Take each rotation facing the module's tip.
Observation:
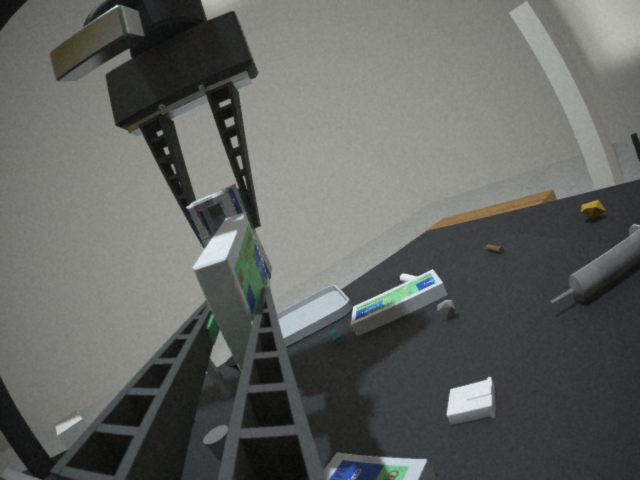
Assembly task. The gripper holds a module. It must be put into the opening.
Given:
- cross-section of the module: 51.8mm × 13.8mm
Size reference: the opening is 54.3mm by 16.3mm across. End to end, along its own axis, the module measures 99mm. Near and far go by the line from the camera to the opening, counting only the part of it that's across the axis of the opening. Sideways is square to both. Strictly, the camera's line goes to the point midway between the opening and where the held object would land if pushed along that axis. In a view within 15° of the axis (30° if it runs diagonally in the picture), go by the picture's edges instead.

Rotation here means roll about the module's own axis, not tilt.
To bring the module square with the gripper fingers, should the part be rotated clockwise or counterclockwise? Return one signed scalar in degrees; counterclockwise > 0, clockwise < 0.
10
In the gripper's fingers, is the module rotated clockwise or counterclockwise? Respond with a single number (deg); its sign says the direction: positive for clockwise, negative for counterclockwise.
10
